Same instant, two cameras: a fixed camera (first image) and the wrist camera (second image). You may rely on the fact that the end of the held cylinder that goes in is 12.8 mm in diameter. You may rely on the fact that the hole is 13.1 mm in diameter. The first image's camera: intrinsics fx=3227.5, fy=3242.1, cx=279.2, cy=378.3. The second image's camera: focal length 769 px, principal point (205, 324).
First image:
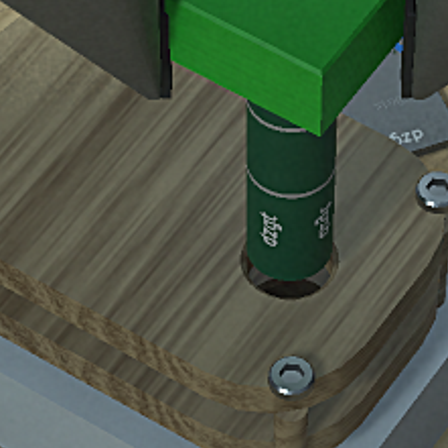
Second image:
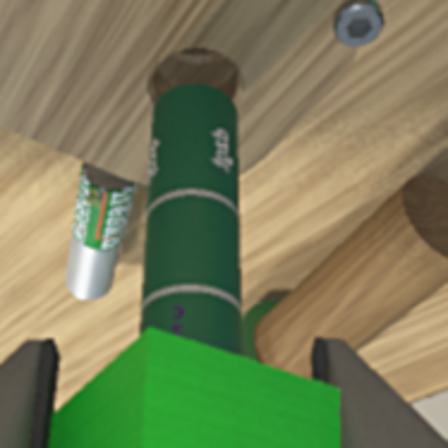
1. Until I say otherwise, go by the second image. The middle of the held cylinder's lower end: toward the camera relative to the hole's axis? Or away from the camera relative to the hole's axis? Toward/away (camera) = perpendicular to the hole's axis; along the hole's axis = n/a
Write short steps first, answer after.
The second image: tip at (195, 108), hole at (195, 87)
The first image: tip at (289, 253), hole at (289, 259)
Let g be the gap along the axis, d the offset away from the second image's camera, and s the offset to the right in the second image
s ≈ 0.0 mm
In the second image it looks 3.0 mm out along the axis: 0.66 g + 0.75 d = 3.0
In the first image it looks 1.0 mm out along the axis: 0.59 g - 0.8 d - 0.02 s = 1.0
Solving: g = 3.2 mm, d = 1.1 mm
So: Away
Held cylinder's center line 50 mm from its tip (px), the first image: (293, 32)
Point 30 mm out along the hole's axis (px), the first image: (291, 133)
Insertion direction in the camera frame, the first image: [-0.01, 0.56, 0.83]
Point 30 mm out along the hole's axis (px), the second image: (192, 246)
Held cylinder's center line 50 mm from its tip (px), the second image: (189, 412)
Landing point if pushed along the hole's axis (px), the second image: (195, 93)
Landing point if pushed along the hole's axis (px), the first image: (289, 265)
